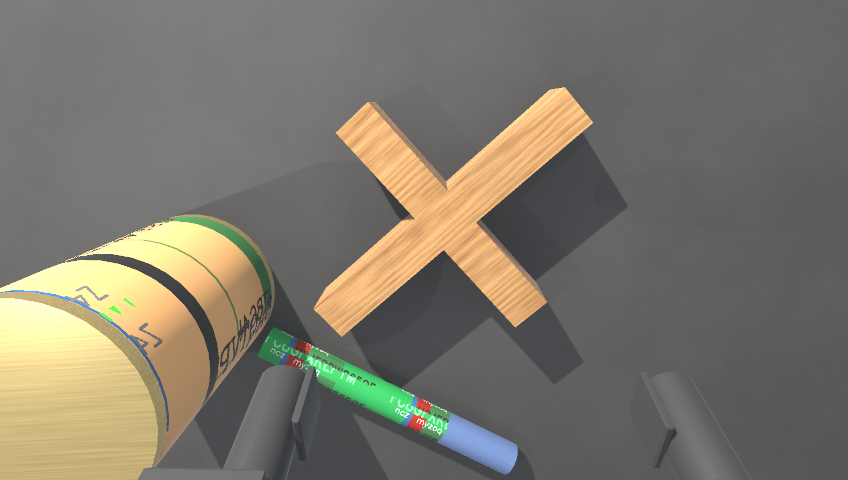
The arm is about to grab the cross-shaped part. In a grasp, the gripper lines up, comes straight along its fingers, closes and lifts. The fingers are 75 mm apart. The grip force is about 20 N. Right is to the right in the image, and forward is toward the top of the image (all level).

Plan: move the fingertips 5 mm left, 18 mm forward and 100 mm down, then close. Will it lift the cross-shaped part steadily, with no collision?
No.

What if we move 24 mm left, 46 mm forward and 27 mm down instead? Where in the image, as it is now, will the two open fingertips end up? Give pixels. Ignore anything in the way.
(243, 179) and (522, 182)

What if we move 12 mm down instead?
(328, 361) and (616, 365)

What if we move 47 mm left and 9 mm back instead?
(131, 416) and (435, 422)

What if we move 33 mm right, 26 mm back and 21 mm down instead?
(452, 426) and (711, 431)

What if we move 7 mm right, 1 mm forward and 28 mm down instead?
(364, 332) and (622, 336)

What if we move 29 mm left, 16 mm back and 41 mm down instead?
(262, 360) and (491, 364)

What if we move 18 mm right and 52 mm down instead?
(407, 303) and (630, 307)
